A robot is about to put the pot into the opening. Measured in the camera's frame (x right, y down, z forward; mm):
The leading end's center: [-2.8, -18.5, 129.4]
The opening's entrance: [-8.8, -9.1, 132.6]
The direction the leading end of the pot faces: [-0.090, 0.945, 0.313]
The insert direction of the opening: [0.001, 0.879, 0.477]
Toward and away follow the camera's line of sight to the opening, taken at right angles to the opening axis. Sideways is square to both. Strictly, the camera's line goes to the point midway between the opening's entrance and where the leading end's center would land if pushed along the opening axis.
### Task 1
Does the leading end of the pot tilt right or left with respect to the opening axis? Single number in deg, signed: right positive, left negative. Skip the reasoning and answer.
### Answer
-6

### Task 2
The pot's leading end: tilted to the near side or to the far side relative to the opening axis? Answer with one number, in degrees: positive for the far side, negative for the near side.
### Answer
-10

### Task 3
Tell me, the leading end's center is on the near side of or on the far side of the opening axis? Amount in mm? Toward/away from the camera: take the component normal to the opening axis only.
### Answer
far side, 1.4 mm

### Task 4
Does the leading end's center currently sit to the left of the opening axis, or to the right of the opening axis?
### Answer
right
